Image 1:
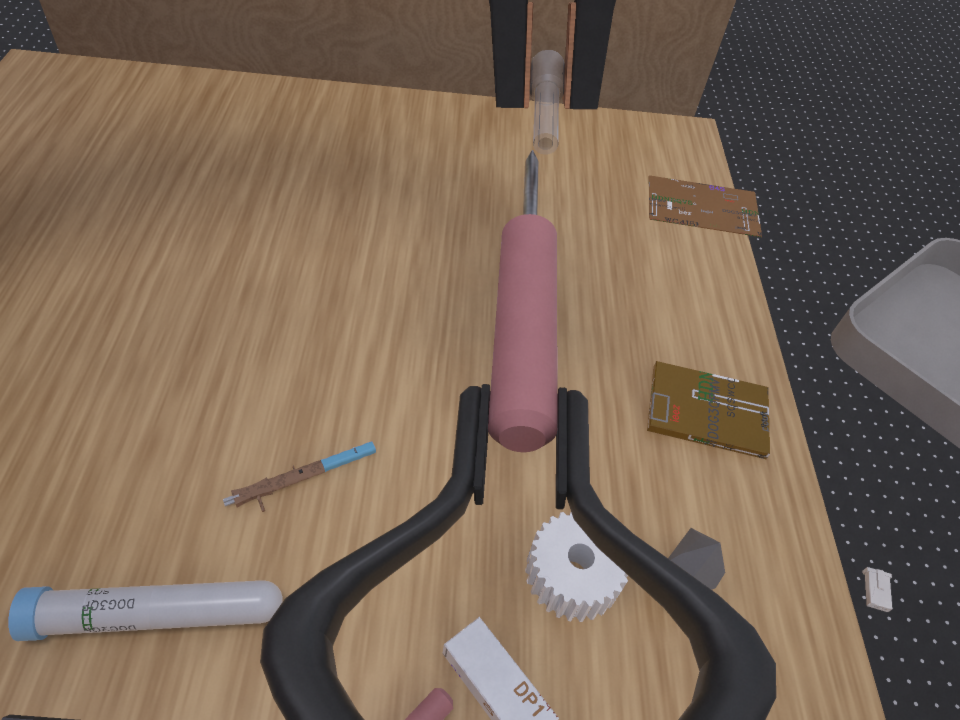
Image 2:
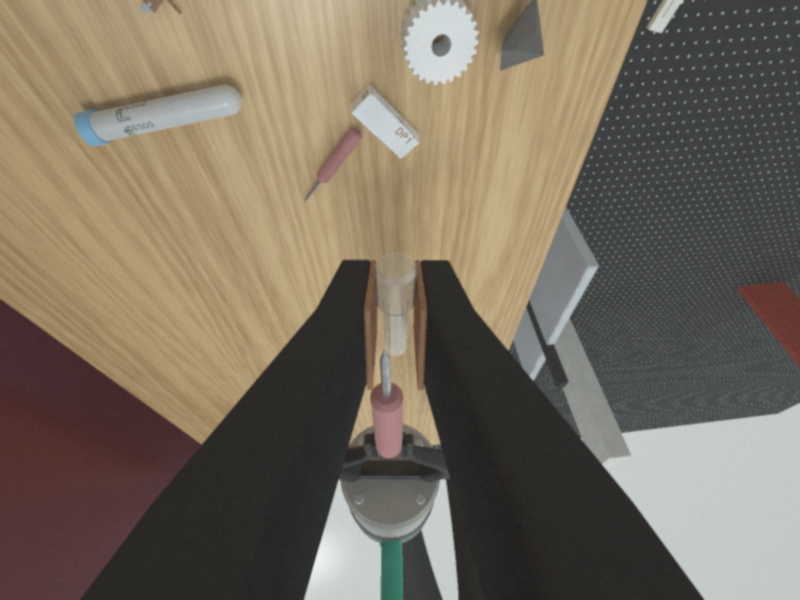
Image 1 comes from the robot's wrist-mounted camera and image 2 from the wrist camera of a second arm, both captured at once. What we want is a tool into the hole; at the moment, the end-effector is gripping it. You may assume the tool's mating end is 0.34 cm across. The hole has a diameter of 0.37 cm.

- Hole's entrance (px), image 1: x=545, y=143
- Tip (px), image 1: x=532, y=151
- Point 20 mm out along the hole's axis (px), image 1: x=544, y=197
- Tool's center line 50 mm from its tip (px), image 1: x=527, y=294
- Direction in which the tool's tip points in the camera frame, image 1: [0.07, -0.77, 0.64]
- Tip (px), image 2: x=384, y=350
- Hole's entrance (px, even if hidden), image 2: x=395, y=346
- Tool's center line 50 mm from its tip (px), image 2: x=387, y=416
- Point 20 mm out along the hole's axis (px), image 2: x=395, y=375
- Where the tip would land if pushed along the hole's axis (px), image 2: x=384, y=345
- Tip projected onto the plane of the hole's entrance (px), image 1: x=532, y=144
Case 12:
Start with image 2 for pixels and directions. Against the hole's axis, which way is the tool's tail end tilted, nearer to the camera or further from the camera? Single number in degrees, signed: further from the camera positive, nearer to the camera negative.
-3
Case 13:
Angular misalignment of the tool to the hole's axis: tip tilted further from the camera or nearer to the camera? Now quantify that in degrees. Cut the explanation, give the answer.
Further, 3 degrees
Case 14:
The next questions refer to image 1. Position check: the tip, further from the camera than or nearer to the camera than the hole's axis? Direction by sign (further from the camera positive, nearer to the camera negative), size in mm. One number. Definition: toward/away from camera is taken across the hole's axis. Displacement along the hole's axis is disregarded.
0.1
